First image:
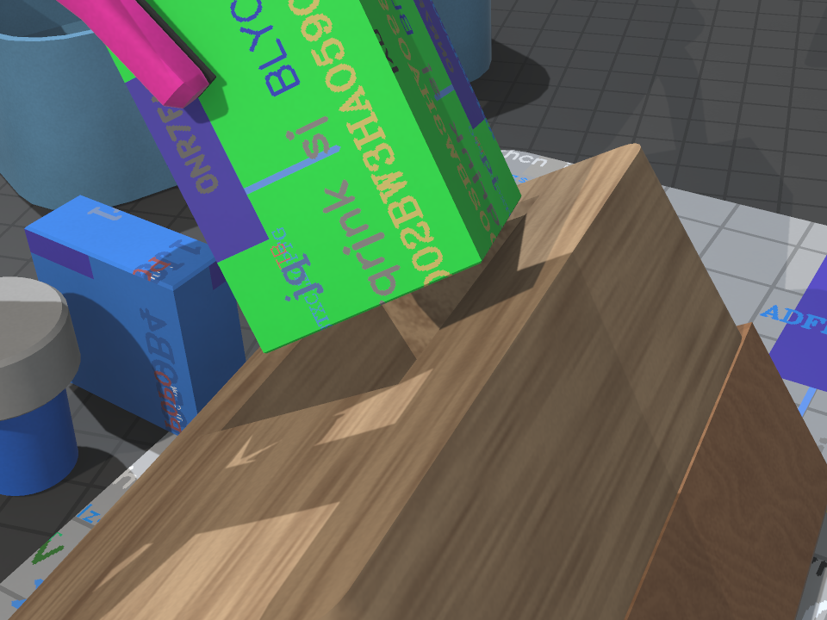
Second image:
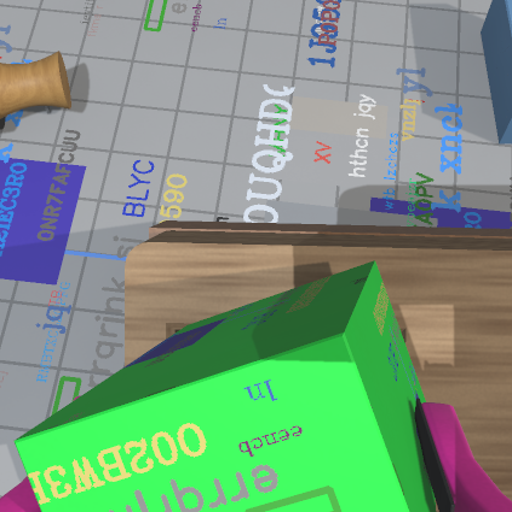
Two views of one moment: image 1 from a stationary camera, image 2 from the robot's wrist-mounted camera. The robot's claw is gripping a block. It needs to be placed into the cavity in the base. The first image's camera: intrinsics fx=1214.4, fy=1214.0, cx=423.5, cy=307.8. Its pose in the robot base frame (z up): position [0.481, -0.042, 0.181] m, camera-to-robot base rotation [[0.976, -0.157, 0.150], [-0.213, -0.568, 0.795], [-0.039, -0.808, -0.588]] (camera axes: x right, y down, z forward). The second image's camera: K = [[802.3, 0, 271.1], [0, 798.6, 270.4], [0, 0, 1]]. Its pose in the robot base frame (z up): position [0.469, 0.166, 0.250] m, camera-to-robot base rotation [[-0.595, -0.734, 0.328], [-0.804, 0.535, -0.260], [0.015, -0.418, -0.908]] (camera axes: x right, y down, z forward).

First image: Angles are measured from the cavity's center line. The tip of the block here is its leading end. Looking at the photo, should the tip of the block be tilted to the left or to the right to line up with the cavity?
To the right.
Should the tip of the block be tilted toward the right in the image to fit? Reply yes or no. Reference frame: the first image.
yes
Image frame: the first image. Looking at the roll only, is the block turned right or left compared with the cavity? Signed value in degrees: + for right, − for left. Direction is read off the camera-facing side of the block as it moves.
22
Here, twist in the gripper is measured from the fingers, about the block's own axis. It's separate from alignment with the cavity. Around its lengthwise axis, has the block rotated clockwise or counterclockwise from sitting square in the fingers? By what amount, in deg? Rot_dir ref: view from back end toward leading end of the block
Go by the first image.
Counterclockwise, 22°
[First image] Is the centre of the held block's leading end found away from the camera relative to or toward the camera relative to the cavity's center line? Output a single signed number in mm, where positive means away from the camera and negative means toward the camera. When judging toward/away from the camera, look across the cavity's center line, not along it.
-14.0
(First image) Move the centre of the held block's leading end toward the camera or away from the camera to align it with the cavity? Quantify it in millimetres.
Away, 14.0 mm
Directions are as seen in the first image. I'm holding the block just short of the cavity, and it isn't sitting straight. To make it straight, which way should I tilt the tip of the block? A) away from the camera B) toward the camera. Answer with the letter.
A
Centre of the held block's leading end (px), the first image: x=404, y=269
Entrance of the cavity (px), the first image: x=372, y=312
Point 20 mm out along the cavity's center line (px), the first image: x=312, y=220
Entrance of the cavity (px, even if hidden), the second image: x=283, y=420
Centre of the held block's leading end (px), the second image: x=305, y=366
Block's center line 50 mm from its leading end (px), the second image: x=268, y=432
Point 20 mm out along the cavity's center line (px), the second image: x=285, y=447
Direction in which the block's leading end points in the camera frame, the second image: [0.17, -0.12, 0.98]
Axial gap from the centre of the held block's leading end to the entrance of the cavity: 7.6 mm
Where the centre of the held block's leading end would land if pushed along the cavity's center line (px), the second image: x=304, y=358
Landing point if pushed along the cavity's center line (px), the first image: x=427, y=306
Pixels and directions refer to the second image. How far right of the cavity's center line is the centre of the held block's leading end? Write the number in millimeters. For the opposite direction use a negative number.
6.8
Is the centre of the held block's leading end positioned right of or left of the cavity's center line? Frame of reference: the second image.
Right
